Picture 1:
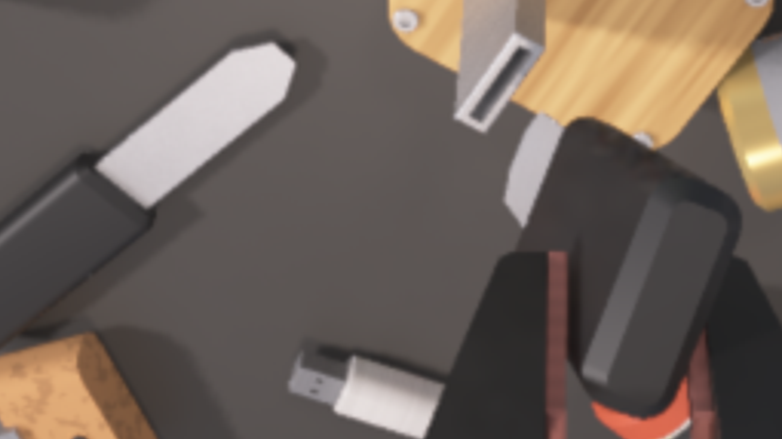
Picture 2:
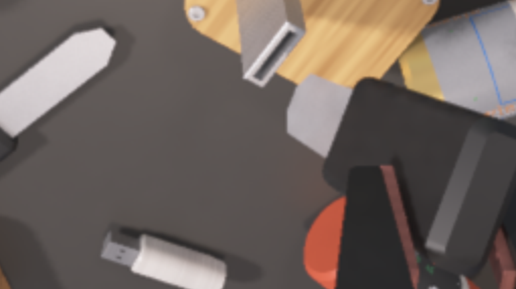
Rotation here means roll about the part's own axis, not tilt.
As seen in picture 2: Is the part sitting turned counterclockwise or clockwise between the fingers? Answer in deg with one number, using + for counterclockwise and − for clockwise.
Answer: -21.5
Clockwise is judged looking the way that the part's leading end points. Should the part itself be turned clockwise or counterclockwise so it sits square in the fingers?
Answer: counterclockwise
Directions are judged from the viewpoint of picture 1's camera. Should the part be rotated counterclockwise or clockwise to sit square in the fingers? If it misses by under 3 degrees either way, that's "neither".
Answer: counterclockwise
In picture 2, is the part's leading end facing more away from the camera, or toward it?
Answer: away
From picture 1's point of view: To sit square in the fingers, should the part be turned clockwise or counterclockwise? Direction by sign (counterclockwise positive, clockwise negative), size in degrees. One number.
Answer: 21.5
